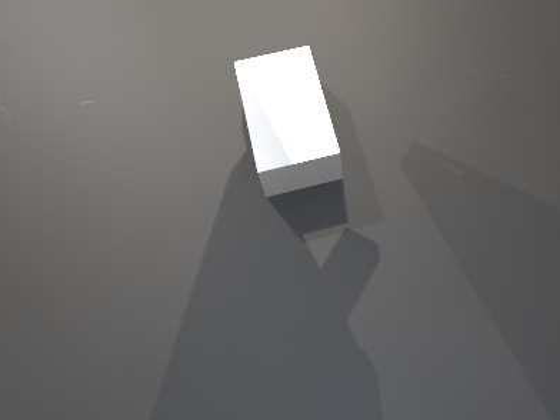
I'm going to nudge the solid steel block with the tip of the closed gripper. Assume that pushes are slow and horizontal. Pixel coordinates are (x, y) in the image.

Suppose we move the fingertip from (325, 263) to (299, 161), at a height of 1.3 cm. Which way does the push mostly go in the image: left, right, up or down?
up

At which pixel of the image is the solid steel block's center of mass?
(287, 119)

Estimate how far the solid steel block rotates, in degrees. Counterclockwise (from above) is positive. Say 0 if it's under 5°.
0
